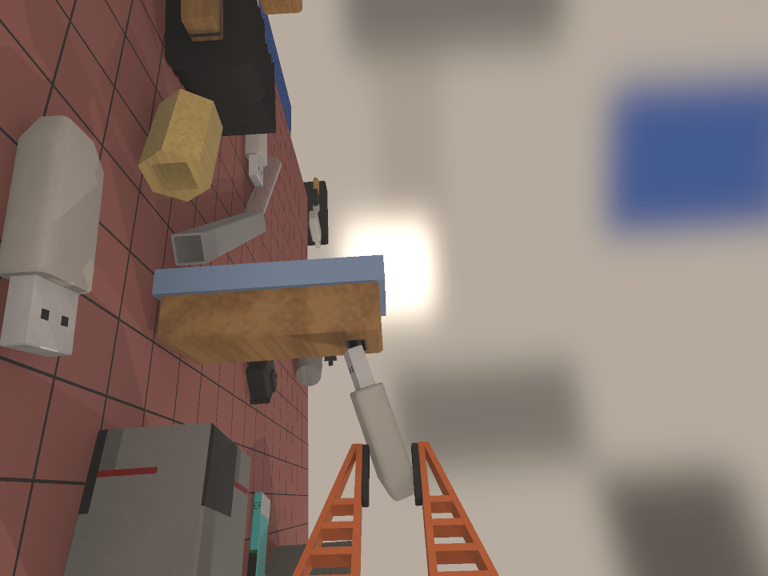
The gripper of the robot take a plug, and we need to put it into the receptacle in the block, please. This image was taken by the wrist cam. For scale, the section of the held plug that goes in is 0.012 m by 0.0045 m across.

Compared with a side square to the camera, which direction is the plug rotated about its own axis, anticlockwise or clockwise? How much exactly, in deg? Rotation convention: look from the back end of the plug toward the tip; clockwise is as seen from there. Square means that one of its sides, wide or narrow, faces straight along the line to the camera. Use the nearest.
9° clockwise
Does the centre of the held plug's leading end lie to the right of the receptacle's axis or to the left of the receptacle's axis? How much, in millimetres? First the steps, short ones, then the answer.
Tip at (352, 349), receptacle at (356, 345)
Gap along the axis ≈ 2.1 mm
Pushed straight in, it lands at (351, 342)
Its miss has a component of 4.5 px to the left
Scale that way ≈ 3.29 px/mm
Offset = 4.5 / 3.29 = 1.4 mm
=> 1.4 mm left
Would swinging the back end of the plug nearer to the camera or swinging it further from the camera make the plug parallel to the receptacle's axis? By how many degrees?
10° nearer
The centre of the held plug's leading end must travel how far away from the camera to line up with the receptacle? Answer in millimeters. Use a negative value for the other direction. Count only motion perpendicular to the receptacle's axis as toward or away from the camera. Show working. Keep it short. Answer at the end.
Tip at (352, 349), receptacle at (356, 345)
Gap along the axis ≈ 2.1 mm
Pushed straight in, it lands at (351, 342)
Its miss has a component of 3.4 px nearer to the camera
Scale that way ≈ 0.87 px/mm
Offset = 3.4 / 0.87 = 3.9 mm
=> +3.9
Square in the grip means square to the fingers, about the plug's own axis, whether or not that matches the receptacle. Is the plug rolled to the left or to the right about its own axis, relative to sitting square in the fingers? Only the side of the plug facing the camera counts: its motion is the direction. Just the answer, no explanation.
Right
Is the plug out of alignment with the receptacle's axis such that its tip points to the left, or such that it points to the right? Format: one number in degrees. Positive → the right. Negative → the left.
-16
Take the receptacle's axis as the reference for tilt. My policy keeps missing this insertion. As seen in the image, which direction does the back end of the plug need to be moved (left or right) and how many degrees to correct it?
Left, 16 degrees
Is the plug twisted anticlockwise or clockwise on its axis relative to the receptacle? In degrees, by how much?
10° clockwise
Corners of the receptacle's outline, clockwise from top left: (346, 340), (363, 339), (365, 350), (349, 351)
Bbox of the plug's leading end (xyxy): [342, 344, 361, 353]
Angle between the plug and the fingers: 49°
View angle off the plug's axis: 86°
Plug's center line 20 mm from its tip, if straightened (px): (355, 417)
